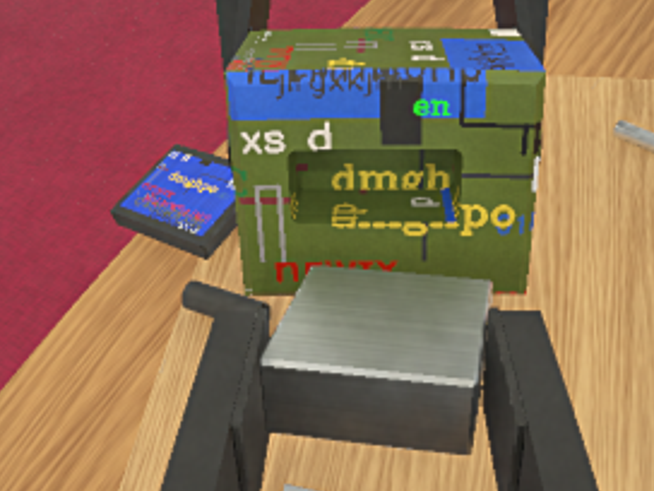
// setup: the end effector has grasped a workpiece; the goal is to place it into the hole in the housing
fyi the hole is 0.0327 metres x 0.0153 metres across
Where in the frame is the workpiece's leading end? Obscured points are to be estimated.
(400, 305)
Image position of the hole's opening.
(375, 186)
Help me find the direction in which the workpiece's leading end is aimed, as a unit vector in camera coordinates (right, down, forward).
[0.19, -0.54, 0.82]
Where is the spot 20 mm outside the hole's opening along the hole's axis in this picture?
(375, 233)
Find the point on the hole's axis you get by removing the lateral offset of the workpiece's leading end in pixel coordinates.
(375, 250)
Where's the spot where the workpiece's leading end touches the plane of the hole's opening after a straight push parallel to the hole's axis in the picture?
(396, 235)
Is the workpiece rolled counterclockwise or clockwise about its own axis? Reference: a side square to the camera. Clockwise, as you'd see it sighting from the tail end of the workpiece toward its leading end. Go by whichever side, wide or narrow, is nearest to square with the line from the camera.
Counterclockwise
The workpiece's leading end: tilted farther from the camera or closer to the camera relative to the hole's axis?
Farther
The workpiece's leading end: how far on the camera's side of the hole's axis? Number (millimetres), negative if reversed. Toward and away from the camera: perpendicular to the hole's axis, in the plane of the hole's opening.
-11
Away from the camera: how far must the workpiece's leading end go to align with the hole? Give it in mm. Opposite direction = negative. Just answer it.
-11
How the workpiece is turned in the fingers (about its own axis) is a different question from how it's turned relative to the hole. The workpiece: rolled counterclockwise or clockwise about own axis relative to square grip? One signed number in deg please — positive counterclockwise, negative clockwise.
-0.2
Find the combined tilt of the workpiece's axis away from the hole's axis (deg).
11.0°
